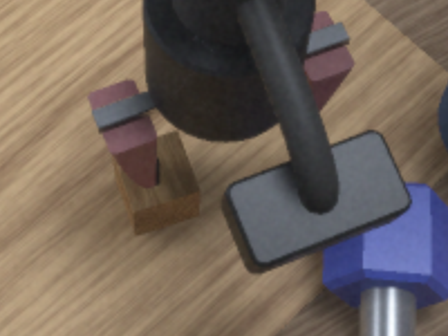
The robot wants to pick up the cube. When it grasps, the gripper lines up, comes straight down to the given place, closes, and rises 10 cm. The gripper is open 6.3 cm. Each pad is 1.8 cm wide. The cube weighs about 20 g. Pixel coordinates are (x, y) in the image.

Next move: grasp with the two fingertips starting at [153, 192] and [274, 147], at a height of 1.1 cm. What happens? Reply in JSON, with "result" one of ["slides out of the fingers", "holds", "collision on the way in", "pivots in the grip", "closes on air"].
{"result": "collision on the way in"}
